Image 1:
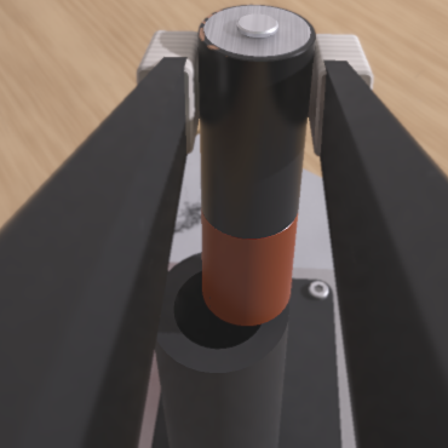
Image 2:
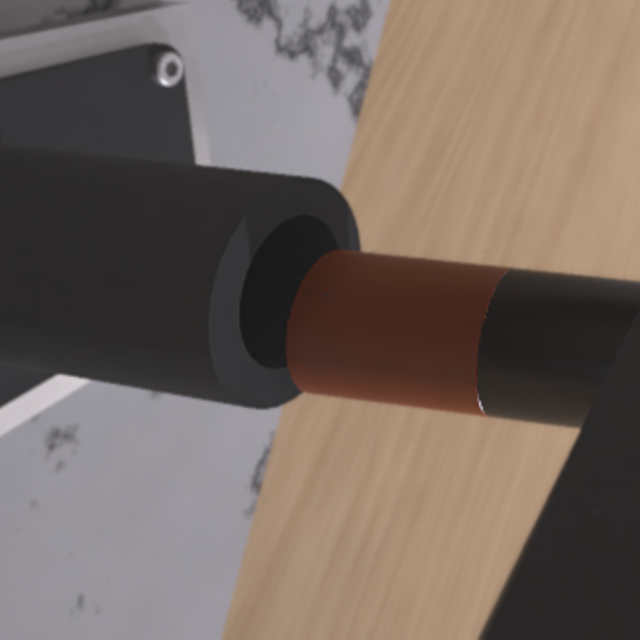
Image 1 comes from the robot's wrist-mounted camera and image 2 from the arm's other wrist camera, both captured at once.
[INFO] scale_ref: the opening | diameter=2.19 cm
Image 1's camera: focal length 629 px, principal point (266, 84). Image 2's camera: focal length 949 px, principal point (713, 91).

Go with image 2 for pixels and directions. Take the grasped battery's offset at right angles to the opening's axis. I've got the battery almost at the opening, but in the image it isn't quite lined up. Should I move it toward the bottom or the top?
top
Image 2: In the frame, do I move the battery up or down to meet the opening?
up
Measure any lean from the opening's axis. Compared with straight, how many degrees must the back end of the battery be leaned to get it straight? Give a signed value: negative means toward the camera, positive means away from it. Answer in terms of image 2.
-4°
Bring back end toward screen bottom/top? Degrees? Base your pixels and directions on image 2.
Toward screen bottom, 2°
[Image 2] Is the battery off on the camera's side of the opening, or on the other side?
the other side
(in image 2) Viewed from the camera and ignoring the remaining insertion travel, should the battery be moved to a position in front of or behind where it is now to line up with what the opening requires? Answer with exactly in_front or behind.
in_front
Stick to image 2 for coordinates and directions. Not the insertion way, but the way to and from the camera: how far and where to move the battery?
6.0 mm closer to the camera
